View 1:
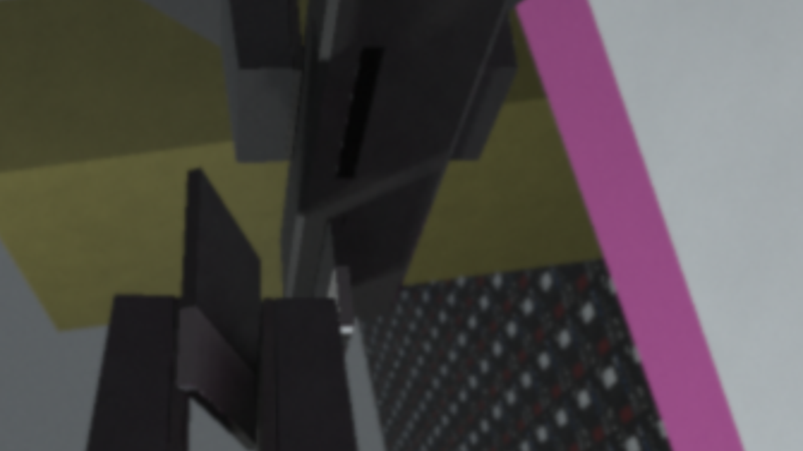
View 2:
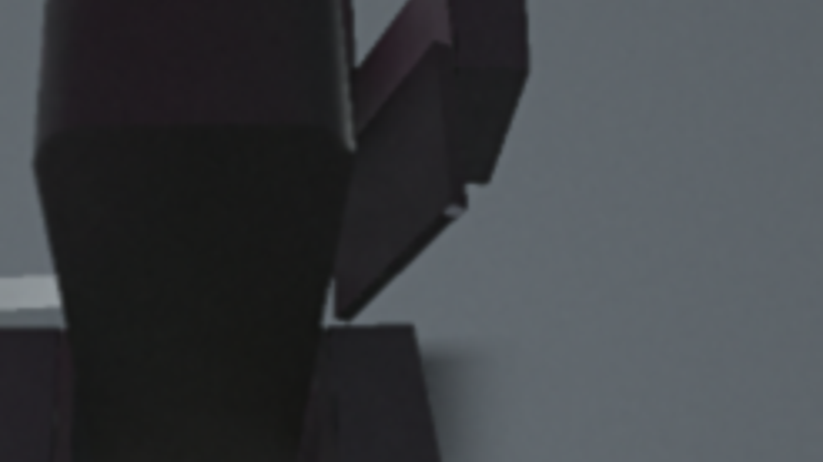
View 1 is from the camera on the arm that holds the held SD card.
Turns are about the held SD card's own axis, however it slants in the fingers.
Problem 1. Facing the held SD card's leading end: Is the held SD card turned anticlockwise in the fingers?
no
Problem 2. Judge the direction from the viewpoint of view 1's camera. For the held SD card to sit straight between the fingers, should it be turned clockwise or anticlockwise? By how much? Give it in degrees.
22.2° clockwise
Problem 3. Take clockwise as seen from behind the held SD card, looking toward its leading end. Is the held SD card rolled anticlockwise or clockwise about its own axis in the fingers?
anticlockwise
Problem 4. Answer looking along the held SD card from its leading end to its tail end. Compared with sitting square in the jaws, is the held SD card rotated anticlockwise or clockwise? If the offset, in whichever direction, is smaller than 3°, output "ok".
clockwise
